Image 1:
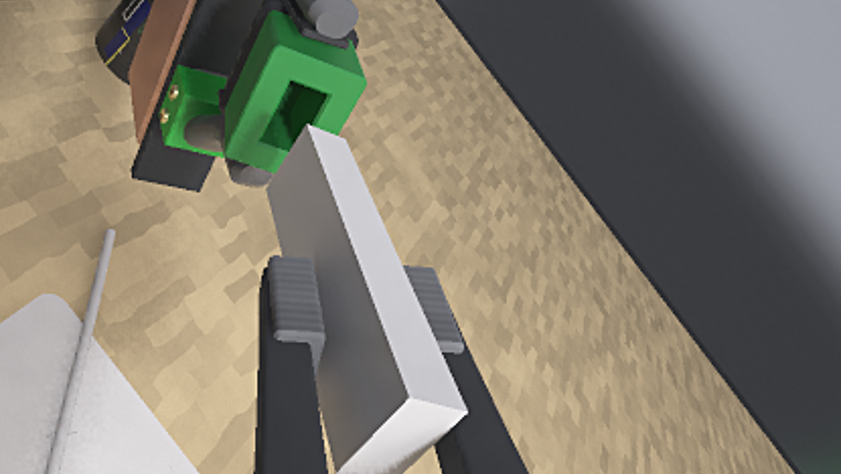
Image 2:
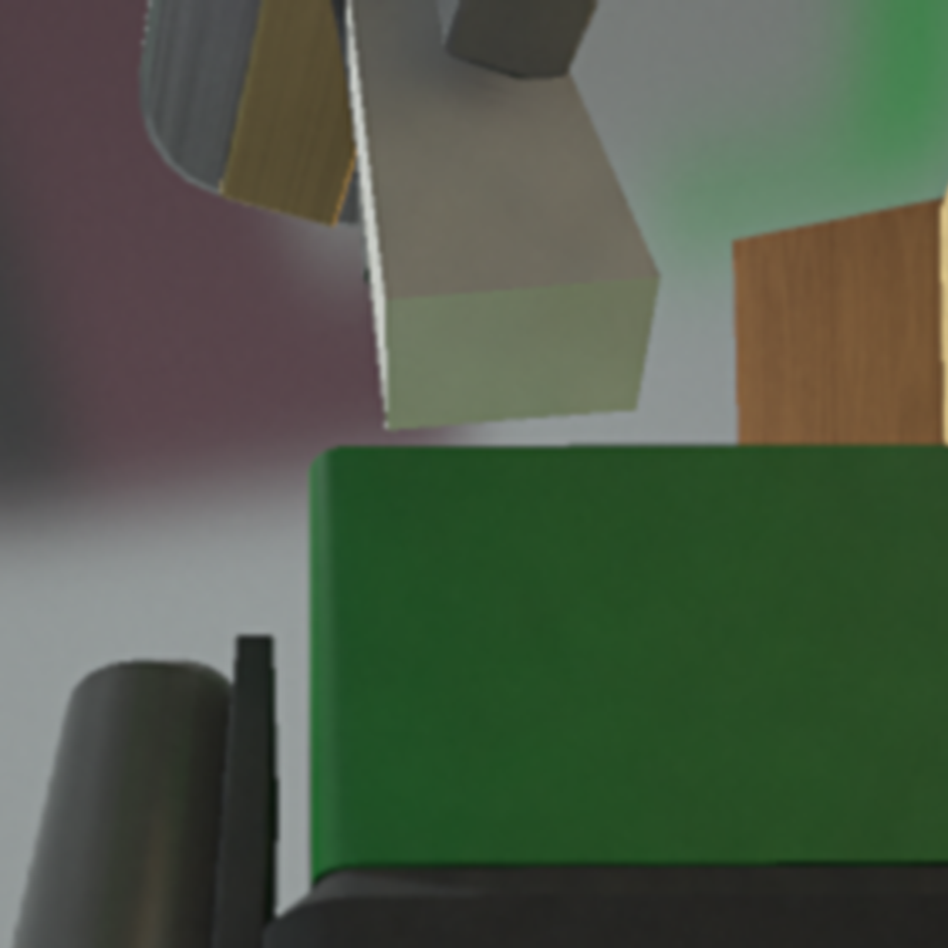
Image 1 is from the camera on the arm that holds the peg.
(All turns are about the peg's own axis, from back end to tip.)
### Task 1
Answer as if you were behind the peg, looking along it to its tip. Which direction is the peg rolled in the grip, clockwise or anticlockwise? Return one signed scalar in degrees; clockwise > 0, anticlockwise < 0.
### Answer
21
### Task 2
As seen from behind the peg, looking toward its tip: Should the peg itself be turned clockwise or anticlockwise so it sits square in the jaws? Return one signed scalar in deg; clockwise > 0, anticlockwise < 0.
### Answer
-21
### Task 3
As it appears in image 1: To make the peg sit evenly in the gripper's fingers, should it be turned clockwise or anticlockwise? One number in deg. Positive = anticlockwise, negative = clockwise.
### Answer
21
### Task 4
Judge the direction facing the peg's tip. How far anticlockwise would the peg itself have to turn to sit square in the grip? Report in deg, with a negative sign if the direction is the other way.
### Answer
-21
